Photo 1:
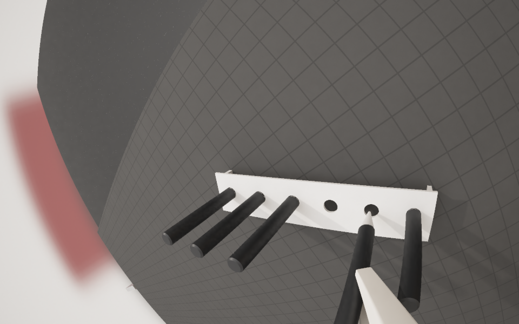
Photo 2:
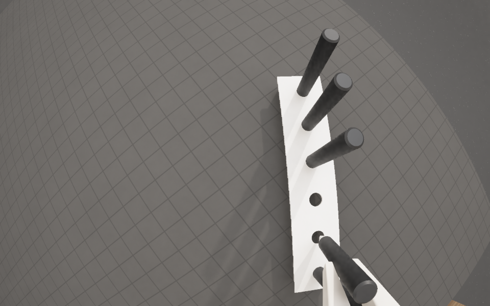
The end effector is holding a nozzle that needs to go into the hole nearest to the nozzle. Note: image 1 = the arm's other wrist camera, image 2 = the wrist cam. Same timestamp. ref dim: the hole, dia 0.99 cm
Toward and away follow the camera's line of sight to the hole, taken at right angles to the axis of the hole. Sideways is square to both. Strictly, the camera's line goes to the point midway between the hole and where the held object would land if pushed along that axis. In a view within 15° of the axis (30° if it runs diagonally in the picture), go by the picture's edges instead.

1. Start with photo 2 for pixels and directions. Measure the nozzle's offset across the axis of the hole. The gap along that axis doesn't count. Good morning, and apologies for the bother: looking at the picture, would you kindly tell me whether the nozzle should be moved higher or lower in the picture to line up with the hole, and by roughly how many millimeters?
Lower, by 1.1 mm

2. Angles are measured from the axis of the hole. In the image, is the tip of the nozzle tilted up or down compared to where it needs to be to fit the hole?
up

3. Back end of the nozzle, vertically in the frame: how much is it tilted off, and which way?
7°, down

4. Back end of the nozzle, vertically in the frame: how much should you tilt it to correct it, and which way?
7°, up

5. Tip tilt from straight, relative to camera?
3° away from the camera.

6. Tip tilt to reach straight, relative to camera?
3° toward the camera.

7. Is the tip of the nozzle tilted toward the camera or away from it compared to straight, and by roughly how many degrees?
Away from the camera, 3°
